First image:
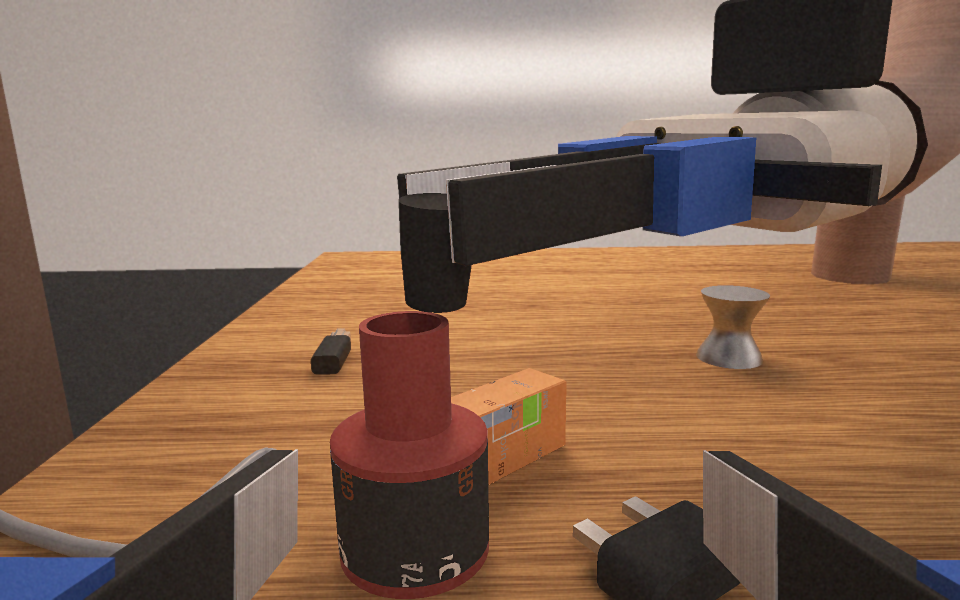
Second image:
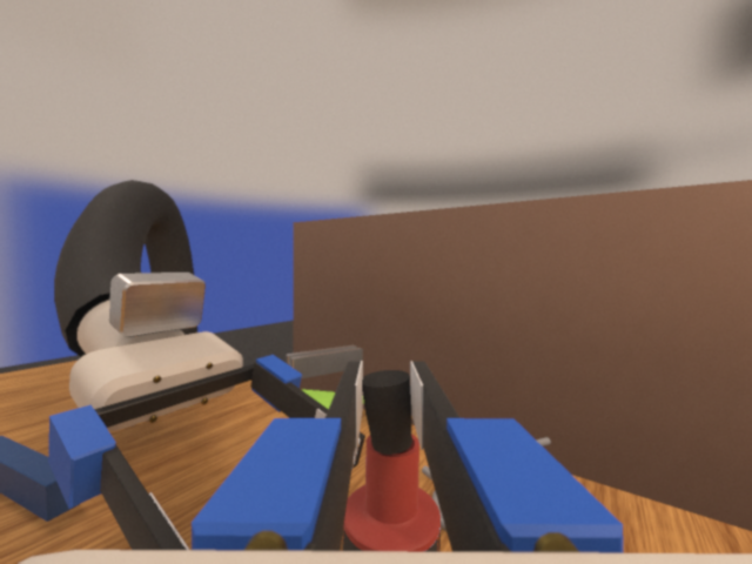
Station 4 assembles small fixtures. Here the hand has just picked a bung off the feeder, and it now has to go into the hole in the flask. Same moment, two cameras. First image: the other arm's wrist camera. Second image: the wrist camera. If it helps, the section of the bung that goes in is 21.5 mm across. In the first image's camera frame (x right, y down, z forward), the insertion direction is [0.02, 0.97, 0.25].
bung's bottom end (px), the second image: [392, 443]
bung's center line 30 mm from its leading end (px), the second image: [385, 379]
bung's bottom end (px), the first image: [435, 301]
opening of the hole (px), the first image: [404, 323]
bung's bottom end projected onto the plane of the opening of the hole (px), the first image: [436, 317]
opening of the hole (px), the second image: [392, 441]
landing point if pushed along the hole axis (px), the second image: [392, 453]

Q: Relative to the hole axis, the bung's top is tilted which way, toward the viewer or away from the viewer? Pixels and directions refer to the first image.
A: toward

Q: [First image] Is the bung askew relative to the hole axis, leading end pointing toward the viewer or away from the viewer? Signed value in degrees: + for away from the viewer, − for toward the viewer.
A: 6

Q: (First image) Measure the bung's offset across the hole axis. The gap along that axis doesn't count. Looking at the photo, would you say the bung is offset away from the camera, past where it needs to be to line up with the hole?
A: Yes

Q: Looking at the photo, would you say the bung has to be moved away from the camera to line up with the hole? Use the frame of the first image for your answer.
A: No
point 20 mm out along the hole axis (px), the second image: [393, 402]
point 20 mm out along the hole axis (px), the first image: [400, 257]
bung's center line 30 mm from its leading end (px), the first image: [438, 203]
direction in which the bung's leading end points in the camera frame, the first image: [-0.05, 0.93, 0.35]

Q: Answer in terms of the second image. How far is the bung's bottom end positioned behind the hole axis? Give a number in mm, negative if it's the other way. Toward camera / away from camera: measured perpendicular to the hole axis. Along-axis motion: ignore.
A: -11

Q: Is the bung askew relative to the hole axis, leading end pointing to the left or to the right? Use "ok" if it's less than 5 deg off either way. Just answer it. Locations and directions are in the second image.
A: right

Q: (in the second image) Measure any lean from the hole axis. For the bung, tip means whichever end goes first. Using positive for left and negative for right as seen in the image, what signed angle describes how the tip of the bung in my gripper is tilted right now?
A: -7°
